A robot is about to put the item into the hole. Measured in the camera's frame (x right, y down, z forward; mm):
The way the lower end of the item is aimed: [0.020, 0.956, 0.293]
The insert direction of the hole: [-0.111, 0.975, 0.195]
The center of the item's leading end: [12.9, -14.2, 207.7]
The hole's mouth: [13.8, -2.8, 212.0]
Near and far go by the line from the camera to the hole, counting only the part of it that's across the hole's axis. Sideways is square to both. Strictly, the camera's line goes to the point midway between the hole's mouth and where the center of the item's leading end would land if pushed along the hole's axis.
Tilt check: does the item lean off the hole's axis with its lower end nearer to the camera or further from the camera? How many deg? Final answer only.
6° further

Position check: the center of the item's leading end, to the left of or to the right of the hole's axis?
Left

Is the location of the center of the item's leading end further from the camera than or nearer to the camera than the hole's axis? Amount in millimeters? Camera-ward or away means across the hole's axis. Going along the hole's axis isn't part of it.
2.2 mm nearer

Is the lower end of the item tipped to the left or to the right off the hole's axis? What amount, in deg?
7° right
